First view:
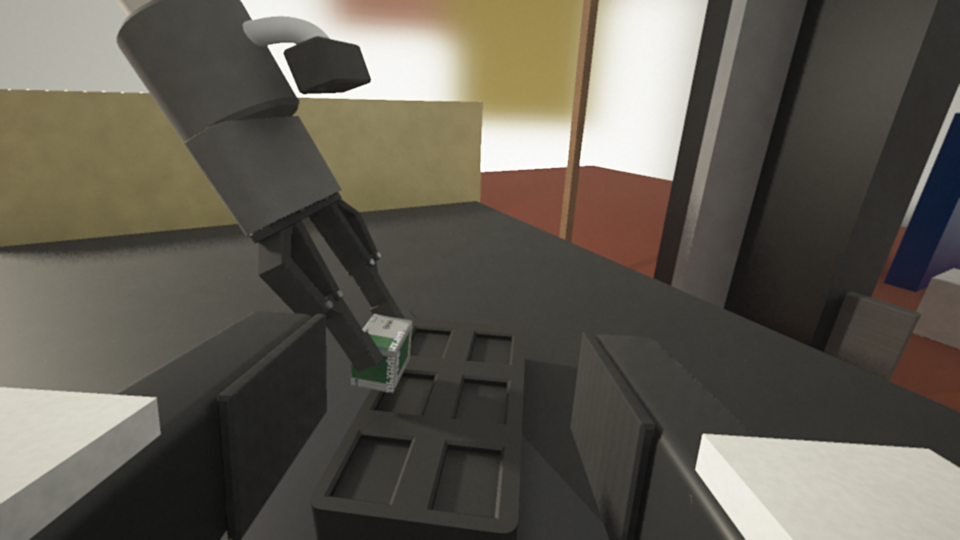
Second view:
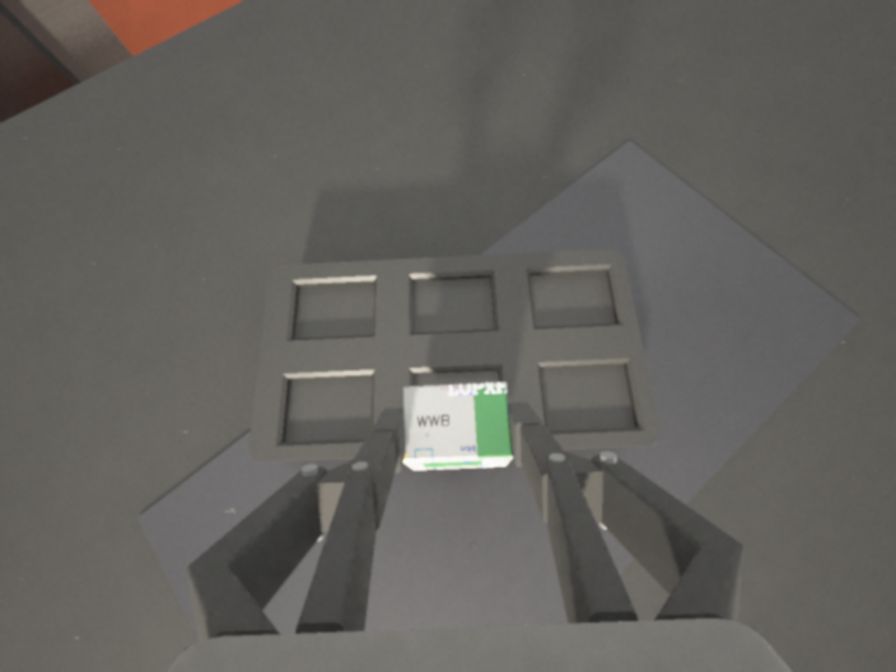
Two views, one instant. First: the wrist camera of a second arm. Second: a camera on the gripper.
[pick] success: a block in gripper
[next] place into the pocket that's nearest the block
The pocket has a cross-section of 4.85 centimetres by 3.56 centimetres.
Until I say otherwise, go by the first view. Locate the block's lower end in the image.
[381, 372]
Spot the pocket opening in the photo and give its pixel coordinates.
[406, 389]
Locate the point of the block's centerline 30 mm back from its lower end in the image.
[383, 338]
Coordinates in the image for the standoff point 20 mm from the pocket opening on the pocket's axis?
[405, 368]
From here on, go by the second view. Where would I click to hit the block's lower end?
[457, 435]
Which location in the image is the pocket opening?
[457, 401]
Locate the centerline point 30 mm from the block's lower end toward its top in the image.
[456, 423]
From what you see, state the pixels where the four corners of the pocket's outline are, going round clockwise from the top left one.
[413, 371], [498, 367], [504, 432], [413, 436]
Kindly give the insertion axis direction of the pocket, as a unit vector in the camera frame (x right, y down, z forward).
[0.03, 0.31, 0.95]
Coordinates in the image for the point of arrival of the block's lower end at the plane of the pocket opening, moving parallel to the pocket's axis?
[457, 437]
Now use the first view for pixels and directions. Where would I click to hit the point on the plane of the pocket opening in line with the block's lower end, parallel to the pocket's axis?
[382, 386]
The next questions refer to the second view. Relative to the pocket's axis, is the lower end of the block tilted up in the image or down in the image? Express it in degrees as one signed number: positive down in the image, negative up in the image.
6
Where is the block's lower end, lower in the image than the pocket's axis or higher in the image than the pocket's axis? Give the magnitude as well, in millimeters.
lower, 19 mm
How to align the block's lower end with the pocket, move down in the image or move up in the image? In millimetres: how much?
up, 19 mm
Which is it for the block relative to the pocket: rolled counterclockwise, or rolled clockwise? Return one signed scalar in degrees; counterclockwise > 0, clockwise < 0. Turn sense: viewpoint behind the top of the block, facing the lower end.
0
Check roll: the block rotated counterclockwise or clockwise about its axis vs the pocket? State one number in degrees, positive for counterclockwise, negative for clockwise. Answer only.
0
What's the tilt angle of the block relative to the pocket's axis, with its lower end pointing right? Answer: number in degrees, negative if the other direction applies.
1
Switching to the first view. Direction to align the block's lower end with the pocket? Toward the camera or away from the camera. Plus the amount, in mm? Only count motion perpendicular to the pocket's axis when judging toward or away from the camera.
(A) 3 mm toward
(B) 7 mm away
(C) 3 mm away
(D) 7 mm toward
D
